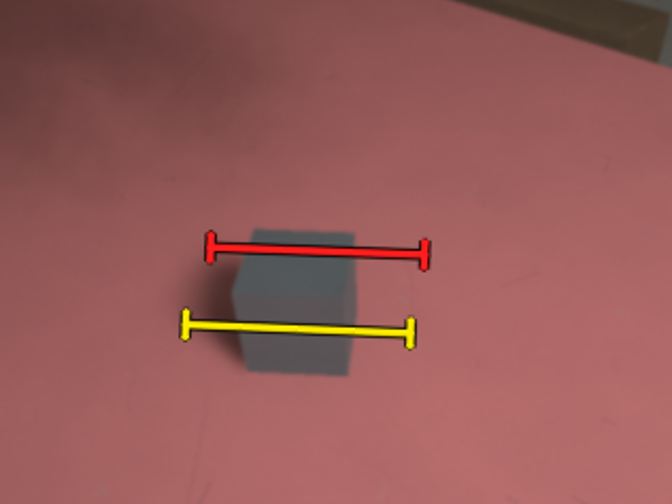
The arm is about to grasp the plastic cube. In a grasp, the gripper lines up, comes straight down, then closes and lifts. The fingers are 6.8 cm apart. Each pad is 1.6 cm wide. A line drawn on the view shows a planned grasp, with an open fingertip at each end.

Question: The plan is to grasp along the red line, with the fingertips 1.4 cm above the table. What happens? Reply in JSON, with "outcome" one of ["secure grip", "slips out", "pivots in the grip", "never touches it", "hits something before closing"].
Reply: {"outcome": "never touches it"}
